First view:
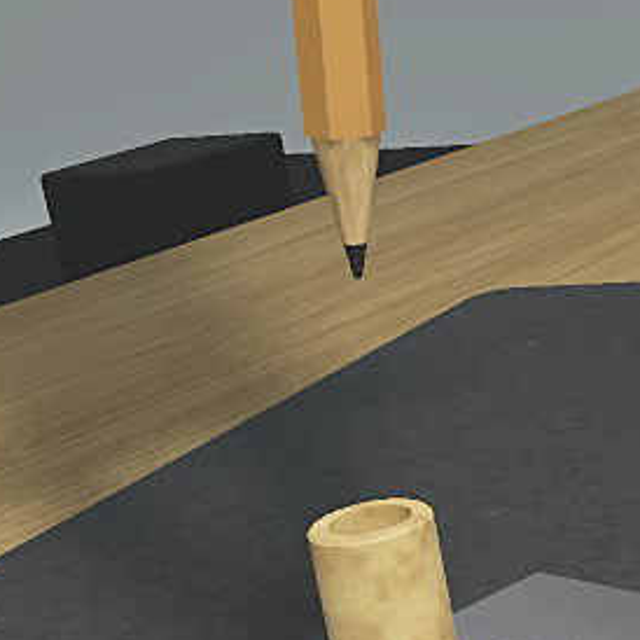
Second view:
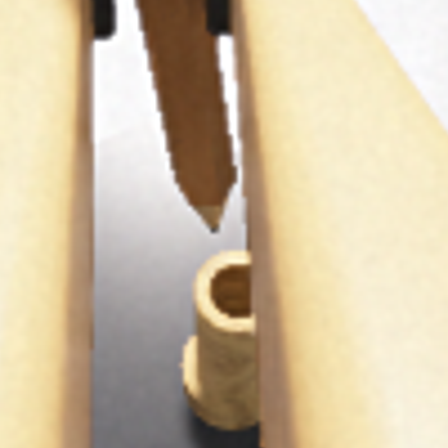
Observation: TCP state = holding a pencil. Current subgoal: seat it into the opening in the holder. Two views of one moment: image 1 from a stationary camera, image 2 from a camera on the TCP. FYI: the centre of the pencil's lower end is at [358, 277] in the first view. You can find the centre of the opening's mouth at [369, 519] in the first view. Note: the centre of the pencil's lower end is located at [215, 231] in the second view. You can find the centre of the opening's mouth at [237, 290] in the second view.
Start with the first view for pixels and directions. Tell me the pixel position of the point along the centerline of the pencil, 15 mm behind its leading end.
[345, 133]

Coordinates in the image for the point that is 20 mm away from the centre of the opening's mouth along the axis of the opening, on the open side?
[333, 338]

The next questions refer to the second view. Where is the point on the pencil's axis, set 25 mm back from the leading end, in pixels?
[198, 142]

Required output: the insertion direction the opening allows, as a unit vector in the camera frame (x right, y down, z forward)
[0.09, 0.51, 0.86]

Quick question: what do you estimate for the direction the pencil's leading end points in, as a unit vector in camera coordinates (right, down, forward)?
[0.18, 0.55, 0.82]

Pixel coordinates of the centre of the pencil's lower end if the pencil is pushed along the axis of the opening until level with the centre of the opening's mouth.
[212, 296]

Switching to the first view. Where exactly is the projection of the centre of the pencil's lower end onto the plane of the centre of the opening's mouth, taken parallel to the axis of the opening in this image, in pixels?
[402, 508]

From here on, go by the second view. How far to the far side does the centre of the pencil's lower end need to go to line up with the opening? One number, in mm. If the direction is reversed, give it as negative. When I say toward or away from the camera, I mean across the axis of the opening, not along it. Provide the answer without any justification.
+1

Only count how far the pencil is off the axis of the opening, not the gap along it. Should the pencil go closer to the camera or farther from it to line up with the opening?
Farther

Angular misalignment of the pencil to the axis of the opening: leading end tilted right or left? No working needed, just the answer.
right

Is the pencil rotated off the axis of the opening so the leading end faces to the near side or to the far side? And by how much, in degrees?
3 degrees to the near side

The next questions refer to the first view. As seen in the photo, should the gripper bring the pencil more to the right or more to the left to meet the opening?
It should bring it more to the left.

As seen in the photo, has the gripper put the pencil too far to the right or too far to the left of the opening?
It has put it too far to the right.

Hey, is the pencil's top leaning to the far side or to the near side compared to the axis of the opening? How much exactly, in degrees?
2 degrees to the near side
